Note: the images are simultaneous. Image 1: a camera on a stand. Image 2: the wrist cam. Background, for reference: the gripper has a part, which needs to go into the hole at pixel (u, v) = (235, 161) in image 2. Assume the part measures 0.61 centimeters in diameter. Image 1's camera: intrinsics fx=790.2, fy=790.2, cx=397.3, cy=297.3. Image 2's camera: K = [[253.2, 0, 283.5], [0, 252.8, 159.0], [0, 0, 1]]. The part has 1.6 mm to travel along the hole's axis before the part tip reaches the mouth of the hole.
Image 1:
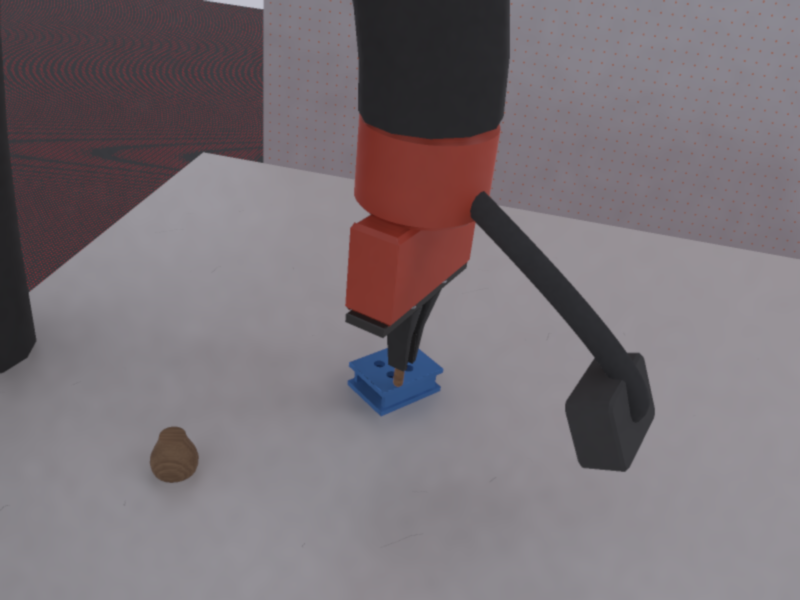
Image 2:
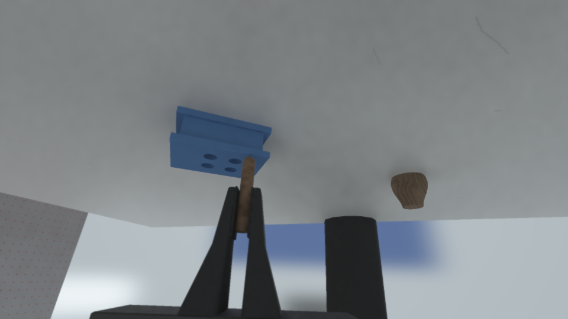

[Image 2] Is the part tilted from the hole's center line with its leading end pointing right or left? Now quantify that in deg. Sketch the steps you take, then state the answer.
Leading end at [249, 157]
30 mm back along its center line: [243, 218]
If it were straight, that would be at [243, 218]
The difference has a component of 0.1 px left
At about 2.29 px/mm, that's 0.1 / 2.29 = 0.0 mm
Its rear end leans asin(0.0 / 30) = 0° that way
=> 0°
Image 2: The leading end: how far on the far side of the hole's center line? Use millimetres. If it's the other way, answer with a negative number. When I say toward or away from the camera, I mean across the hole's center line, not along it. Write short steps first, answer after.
Image 2: leading end at [249, 157], hole at [235, 161]
Image 1: leading end at [397, 385], hole at [391, 374]
Let g be the gap along the axis, d the offset away from image 2's camera, and s the offset to the right in image 2
s ≈ 6.9 mm
In image 2 it looks -2.9 mm out along the axis: 0.92 g + 0.4 d - 0.01 s = -2.9
In image 1 it looks 4.1 mm across the axis (right is positive): -0.78 d - 0.62 s = 4.1
Solving: g = 1.6 mm, d = -10.7 mm
=> -10.7
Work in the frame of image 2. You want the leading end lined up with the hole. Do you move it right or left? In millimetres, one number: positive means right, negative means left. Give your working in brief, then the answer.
Leading end at [249, 157], hole at [235, 161]
Gap along the axis ≈ 1.6 mm
Pushed straight in, it lands at [249, 154]
Its miss has a component of 13.7 px right
Scale that way ≈ 1.99 px/mm
Offset = 13.7 / 1.99 = 6.9 mm
=> -6.9
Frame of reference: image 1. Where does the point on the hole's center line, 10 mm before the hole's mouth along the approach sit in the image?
[393, 361]
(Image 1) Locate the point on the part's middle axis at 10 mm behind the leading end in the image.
[399, 372]
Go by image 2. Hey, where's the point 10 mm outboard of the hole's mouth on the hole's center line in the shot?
[233, 179]
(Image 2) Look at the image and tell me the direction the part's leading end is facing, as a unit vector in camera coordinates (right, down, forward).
[0.03, -0.90, 0.43]
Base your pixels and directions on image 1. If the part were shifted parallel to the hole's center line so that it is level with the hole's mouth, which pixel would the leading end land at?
[397, 387]
